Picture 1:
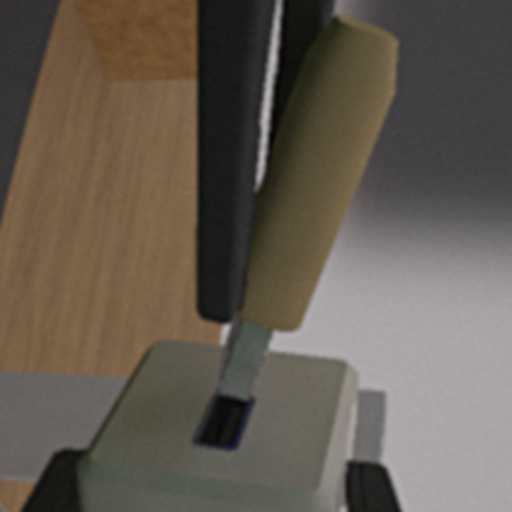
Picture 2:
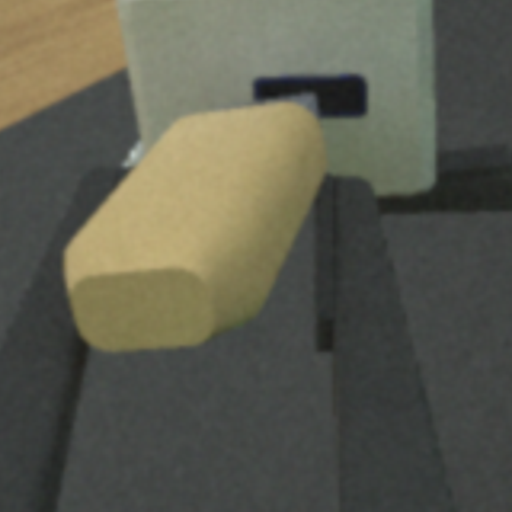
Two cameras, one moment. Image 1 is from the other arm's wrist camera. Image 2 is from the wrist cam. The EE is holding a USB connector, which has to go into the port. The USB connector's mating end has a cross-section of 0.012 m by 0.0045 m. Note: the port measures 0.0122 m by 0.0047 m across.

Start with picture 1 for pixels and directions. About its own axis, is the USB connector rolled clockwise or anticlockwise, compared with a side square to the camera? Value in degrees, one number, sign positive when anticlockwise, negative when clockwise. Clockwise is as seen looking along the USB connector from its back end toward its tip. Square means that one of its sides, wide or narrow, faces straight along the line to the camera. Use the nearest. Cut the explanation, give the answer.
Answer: 7.0
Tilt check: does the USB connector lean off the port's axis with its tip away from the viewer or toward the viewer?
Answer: Toward
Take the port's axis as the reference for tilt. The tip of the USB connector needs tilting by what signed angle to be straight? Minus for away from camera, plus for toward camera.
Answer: -2.1°
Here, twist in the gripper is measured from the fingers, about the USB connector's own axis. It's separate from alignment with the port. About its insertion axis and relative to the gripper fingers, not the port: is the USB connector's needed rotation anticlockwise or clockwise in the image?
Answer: clockwise
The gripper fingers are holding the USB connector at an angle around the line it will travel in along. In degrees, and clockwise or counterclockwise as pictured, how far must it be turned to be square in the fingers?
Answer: 13.6 degrees, clockwise
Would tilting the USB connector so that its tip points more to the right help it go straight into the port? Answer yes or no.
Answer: yes
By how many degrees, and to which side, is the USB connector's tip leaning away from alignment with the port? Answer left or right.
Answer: 17.5 degrees, left
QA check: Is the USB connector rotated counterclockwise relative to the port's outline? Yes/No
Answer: Yes
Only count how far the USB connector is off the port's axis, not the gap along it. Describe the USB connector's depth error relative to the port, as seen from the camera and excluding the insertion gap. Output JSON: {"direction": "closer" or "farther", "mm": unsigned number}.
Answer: {"direction": "farther", "mm": 4.4}
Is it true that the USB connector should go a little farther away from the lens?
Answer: No
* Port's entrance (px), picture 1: [224, 420]
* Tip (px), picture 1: [233, 376]
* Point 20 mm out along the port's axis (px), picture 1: [225, 287]
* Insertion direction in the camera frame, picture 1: [-0.03, 0.84, 0.54]
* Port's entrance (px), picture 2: [310, 97]
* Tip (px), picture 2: [269, 117]
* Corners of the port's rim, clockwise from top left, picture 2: [258, 82], [359, 79], [361, 112], [262, 114]
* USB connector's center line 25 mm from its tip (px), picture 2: [217, 196]
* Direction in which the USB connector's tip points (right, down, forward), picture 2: [0.21, -0.32, 0.92]
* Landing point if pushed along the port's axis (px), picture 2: [272, 96]
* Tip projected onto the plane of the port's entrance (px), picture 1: [233, 402]
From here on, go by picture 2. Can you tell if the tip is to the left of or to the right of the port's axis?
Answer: Left
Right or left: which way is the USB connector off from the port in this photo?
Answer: It's off to the left.
